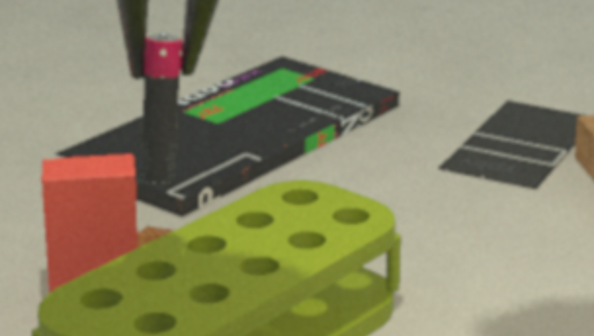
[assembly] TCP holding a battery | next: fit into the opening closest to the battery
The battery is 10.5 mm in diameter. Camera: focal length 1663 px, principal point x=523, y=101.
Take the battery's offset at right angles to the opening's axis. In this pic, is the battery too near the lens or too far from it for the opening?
Too near
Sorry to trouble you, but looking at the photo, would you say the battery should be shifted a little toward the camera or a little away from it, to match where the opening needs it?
away
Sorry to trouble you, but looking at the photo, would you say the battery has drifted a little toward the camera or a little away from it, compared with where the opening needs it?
toward
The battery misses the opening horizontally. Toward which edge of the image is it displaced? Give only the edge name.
right
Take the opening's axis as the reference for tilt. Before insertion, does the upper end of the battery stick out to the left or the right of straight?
right
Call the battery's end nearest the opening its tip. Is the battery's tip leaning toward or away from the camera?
It's leaning toward the camera.
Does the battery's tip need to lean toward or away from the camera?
It needs to lean away from the camera.
